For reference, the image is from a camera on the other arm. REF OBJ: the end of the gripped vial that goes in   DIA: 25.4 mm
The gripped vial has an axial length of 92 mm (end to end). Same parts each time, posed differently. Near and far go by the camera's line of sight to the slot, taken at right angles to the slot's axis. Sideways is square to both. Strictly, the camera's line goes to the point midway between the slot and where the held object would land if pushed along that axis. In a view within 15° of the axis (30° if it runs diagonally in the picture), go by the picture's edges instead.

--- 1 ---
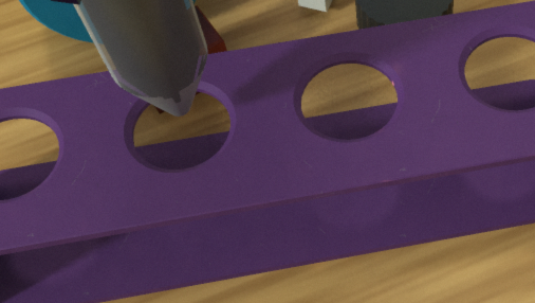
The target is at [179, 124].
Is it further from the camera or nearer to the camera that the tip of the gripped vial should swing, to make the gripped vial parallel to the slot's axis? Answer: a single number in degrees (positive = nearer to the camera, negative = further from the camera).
3

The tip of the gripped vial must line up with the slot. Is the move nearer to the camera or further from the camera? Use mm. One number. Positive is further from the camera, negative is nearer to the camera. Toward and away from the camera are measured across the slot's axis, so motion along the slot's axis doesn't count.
1.2

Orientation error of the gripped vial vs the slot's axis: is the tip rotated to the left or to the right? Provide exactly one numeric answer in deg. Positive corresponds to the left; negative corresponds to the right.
0

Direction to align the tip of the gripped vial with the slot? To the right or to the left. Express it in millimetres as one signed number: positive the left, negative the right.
2.0
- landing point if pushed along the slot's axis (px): [187, 125]

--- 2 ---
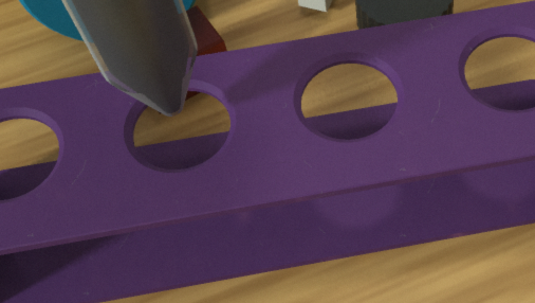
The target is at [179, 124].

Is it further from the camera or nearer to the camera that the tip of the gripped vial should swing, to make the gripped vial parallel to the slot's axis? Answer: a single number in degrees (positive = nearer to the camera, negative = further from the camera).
0

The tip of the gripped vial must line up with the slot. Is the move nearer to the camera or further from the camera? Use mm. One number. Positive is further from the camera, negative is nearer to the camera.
0.0

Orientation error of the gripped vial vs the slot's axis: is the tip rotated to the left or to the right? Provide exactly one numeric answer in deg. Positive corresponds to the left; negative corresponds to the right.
0

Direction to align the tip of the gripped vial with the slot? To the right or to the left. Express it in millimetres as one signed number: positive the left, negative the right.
0.0
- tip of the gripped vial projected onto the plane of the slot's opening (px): [179, 124]

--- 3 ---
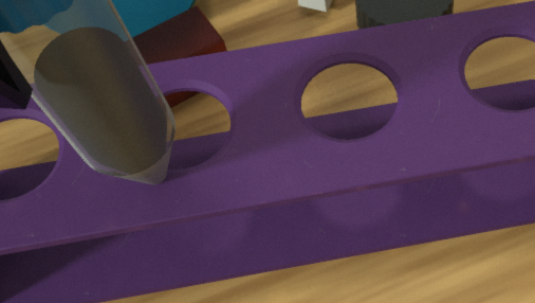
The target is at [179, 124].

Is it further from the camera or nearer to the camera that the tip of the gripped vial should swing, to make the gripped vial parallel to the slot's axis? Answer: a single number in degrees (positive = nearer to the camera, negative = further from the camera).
2

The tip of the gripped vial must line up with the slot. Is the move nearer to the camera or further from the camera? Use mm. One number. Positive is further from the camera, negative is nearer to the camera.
13.2

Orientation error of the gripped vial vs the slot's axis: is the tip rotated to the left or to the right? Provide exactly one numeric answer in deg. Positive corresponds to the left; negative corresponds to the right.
-3

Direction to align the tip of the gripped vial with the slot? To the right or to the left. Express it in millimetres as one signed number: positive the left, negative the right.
-12.6
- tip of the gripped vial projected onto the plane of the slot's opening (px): [156, 176]

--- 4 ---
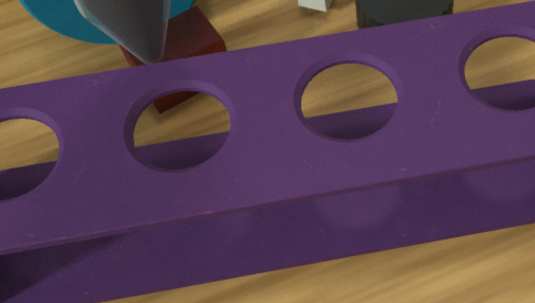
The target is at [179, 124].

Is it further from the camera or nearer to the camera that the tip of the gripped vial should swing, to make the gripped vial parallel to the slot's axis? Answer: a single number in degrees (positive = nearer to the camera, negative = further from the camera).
-6

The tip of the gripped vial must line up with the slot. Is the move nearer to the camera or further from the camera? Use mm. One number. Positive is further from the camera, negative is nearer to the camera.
-16.6
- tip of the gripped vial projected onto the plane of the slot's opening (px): [164, 83]

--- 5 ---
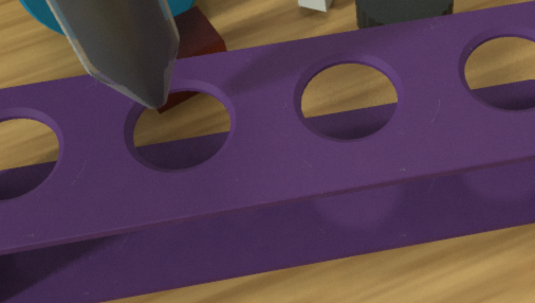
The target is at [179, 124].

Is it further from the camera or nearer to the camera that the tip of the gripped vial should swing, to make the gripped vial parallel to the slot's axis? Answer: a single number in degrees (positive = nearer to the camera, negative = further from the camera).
0

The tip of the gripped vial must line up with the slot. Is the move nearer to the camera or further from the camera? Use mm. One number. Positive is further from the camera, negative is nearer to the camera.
-2.5

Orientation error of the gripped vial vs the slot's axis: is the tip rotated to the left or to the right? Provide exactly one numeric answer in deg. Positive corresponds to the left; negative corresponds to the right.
0

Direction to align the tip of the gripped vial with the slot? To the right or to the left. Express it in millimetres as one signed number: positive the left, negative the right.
-3.3
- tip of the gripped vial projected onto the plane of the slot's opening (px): [166, 122]

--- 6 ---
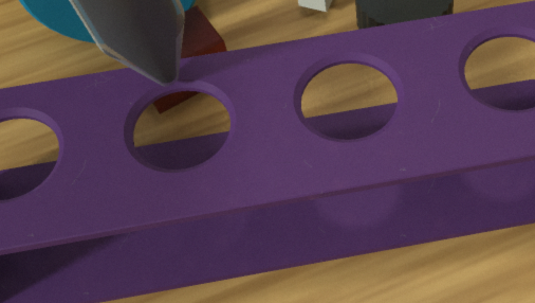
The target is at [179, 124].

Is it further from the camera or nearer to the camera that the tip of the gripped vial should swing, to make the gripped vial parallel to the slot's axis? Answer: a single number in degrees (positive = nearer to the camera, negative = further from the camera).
-2

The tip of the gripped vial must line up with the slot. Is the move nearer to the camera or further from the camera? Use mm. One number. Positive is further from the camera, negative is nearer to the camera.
-15.7

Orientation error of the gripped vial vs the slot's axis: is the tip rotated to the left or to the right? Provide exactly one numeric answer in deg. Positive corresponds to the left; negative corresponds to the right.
-4
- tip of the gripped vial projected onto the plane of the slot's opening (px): [170, 83]

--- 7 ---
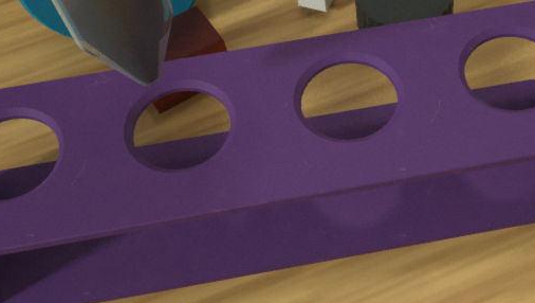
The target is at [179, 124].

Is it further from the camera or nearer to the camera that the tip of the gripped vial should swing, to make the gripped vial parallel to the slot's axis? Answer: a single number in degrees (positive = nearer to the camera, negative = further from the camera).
0

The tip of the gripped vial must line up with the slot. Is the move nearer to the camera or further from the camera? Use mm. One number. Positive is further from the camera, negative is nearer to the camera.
-5.0

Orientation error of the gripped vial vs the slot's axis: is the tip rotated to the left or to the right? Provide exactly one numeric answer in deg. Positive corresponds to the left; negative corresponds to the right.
0

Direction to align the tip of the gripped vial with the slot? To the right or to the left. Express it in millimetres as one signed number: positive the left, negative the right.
-2.3
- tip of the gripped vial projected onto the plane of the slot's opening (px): [167, 115]

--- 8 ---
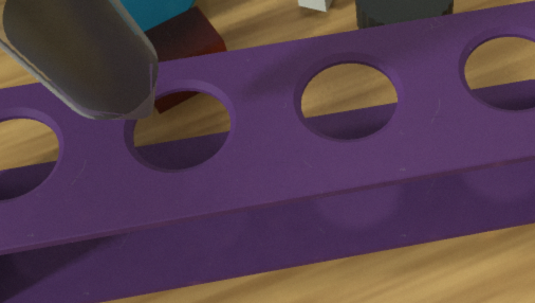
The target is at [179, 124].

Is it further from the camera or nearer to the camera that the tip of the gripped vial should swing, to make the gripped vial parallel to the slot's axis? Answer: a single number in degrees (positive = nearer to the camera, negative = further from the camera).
11

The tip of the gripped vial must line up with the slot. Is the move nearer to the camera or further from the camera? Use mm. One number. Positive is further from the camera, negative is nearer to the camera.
2.0

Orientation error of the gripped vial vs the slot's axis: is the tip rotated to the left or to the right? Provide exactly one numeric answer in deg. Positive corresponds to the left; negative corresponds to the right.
-8

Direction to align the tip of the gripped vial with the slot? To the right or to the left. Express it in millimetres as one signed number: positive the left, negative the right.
-7.5
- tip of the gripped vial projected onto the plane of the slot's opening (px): [158, 139]
